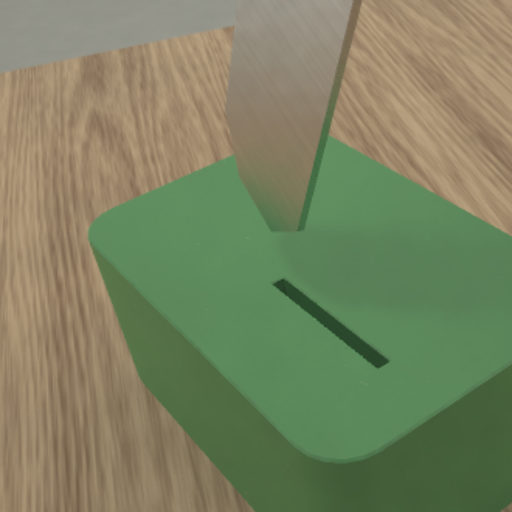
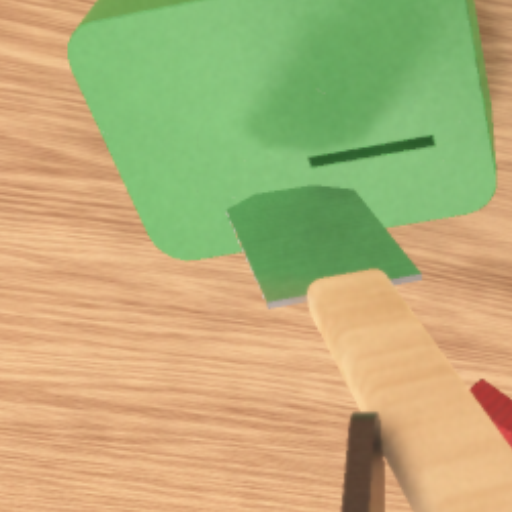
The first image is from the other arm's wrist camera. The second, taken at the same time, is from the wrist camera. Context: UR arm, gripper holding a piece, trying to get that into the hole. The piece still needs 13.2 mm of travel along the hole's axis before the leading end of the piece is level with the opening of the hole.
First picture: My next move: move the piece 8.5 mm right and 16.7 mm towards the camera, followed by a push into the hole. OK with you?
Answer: No. Tilt the piece's tail end 15 degrees left and 15 degrees away from the camera, pivoting on its tip. Twist it 9 degrees counterclockwise, as seen from its tail end. Then make that move, and push it straight in.
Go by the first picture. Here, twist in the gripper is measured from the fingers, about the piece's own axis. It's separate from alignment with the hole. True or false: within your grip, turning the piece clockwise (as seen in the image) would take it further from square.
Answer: False
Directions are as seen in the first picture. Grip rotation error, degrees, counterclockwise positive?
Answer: +2°
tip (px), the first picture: (256, 203)
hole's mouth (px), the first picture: (327, 319)
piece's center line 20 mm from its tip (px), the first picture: (273, 106)
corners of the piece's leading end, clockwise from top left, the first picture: (239, 177), (242, 176), (274, 231), (271, 231)
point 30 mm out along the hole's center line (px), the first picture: (305, 153)
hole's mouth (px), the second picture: (371, 152)
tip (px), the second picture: (284, 190)
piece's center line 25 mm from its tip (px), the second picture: (308, 229)
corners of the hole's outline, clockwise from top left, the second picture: (308, 158), (432, 135), (434, 146), (311, 167)
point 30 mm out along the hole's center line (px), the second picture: (363, 219)
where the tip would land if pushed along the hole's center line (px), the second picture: (291, 162)
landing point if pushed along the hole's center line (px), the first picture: (268, 267)
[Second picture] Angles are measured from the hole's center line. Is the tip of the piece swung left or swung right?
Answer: It's swung left.
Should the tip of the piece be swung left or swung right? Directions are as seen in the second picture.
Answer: It should be swung right.
